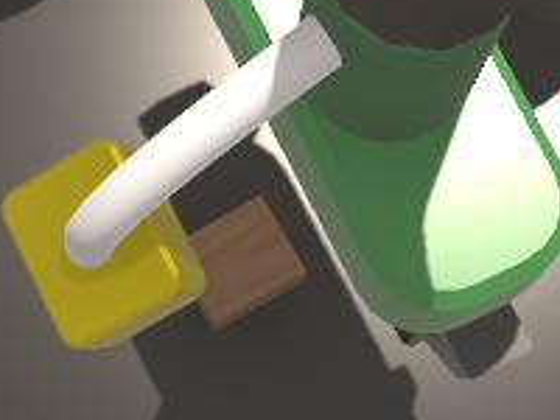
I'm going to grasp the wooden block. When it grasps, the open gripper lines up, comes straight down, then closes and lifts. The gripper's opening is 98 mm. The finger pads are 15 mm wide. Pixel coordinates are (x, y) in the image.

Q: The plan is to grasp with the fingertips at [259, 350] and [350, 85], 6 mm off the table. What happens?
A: It slips out as the fingers close.
